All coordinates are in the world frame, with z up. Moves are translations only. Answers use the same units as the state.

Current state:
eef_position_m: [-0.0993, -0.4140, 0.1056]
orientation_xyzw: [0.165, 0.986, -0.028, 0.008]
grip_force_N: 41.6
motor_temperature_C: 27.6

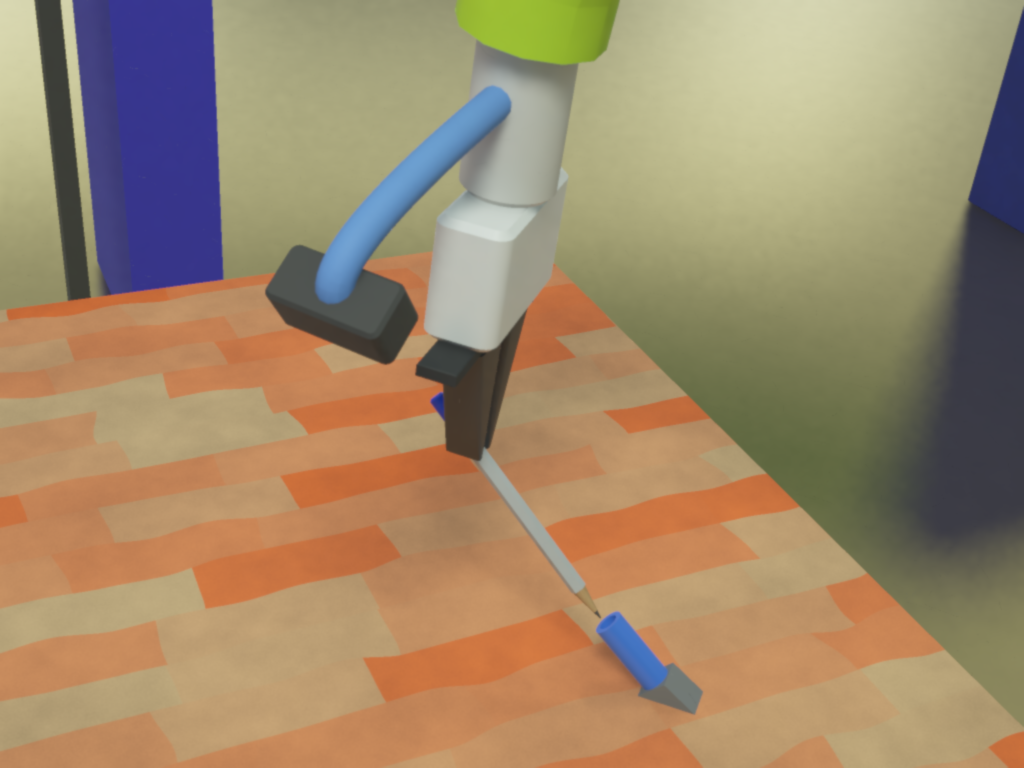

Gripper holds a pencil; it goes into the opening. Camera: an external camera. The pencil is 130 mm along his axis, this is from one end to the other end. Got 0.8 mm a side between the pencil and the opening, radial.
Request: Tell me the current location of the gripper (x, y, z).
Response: [-0.0993, -0.4140, 0.1056]
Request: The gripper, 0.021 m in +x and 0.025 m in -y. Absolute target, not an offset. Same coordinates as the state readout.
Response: [-0.0783, -0.4390, 0.1056]
